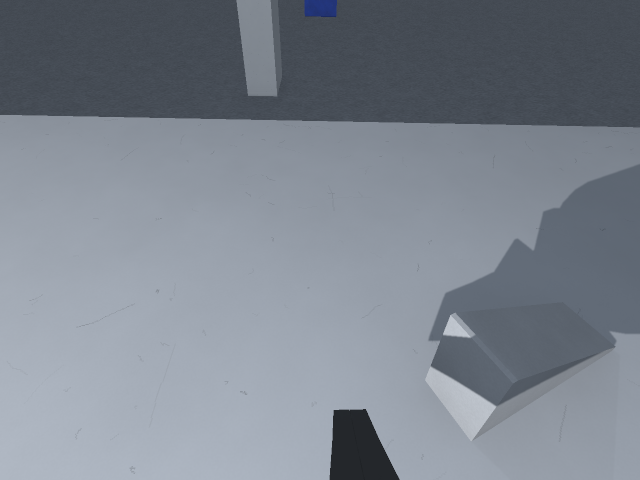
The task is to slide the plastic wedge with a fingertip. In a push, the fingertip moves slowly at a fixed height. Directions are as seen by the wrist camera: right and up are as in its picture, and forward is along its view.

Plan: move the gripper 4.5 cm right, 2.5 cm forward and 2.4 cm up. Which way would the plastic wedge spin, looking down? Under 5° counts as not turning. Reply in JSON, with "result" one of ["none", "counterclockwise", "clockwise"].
{"result": "clockwise"}

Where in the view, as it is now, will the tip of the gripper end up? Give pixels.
(476, 323)

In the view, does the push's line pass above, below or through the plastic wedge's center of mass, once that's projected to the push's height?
Above it

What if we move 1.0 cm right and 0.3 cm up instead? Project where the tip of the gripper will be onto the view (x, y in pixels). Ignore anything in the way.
(386, 418)

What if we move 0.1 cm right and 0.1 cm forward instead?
(351, 426)

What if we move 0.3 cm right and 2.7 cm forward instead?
(351, 390)

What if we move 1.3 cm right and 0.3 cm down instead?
(394, 438)

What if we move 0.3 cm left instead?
(338, 427)
